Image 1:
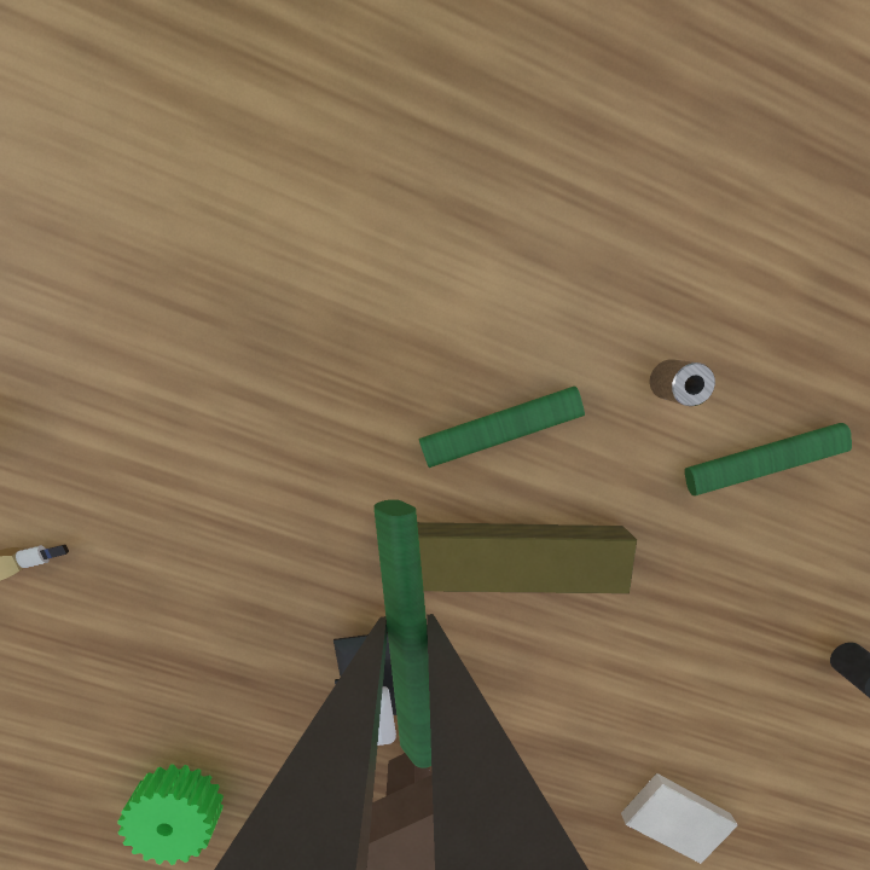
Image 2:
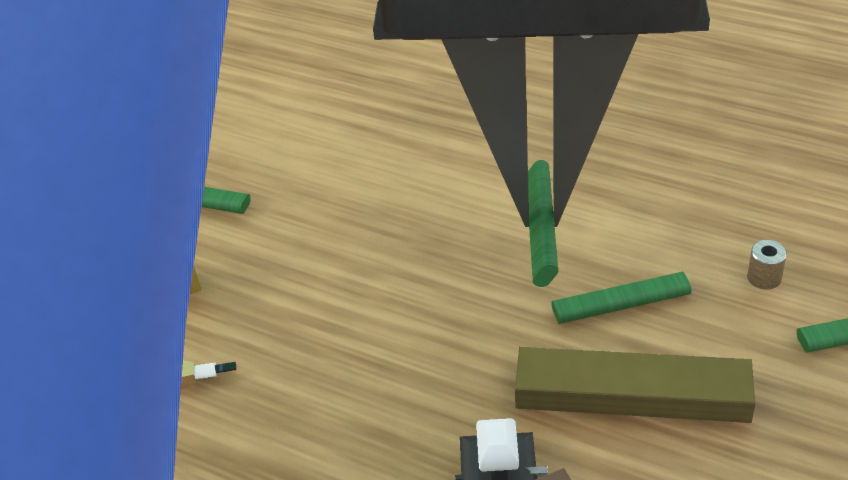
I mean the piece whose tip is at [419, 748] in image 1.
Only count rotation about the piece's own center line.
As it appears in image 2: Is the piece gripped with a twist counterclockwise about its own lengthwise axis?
no

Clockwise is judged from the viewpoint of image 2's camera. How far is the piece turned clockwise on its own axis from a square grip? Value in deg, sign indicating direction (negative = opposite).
32
